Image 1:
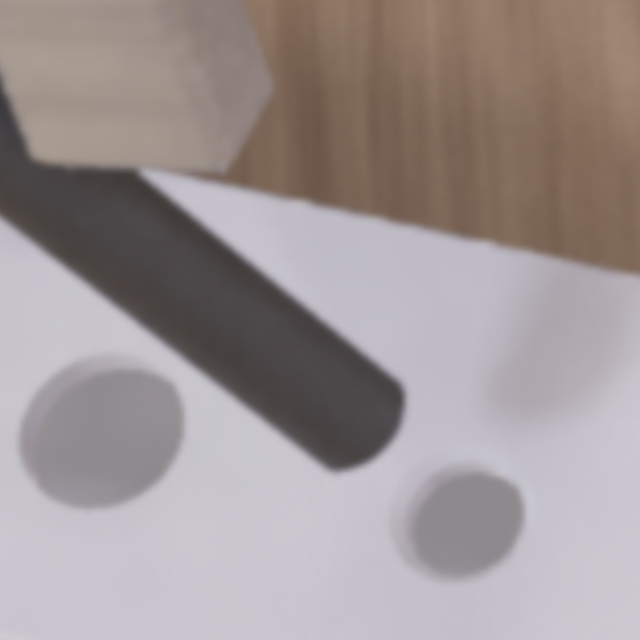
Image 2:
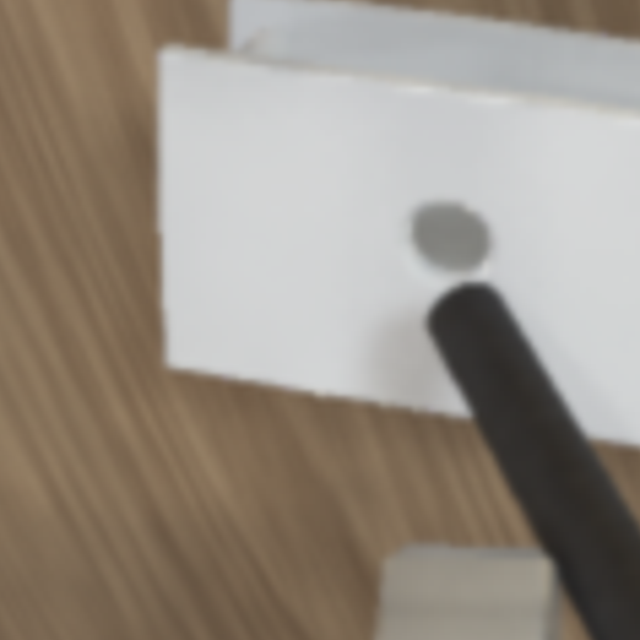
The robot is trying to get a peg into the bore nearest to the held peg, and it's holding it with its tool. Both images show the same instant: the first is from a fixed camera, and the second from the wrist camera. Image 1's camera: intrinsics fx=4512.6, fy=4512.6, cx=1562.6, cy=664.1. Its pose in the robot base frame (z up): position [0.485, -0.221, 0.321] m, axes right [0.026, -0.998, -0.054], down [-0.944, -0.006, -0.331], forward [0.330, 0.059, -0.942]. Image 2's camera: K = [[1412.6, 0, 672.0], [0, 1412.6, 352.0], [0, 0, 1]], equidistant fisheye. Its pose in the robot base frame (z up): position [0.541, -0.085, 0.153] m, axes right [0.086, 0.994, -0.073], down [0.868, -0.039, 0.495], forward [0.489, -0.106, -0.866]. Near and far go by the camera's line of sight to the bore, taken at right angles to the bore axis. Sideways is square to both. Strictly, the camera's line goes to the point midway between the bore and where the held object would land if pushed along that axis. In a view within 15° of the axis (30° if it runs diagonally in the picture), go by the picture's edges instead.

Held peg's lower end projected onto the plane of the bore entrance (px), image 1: (415, 487)
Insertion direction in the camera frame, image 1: [0.05, 0.33, 0.94]
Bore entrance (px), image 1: (461, 514)
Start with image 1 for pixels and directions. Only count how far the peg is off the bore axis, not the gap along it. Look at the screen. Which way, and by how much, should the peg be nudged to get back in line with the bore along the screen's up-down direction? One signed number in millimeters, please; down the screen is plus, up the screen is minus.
+2.1 mm
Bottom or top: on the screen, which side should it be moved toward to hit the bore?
bottom
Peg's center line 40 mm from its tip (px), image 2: (634, 613)
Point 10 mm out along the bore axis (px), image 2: (424, 290)
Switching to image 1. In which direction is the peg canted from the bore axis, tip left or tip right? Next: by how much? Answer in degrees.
Right, 28°
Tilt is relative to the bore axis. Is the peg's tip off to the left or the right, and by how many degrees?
The right, 28°
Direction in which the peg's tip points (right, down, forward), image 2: [-0.43, -0.61, 0.66]
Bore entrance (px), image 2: (446, 245)
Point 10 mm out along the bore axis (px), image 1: (420, 461)
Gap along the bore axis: 10.5 mm
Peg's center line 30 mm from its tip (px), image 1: (49, 178)
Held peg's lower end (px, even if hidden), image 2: (462, 309)
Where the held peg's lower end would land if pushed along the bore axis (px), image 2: (483, 261)
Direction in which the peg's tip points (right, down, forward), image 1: [0.51, 0.51, 0.69]
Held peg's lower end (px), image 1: (371, 432)
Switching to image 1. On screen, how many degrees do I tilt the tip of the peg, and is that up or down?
15°, up
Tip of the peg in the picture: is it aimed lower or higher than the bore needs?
lower
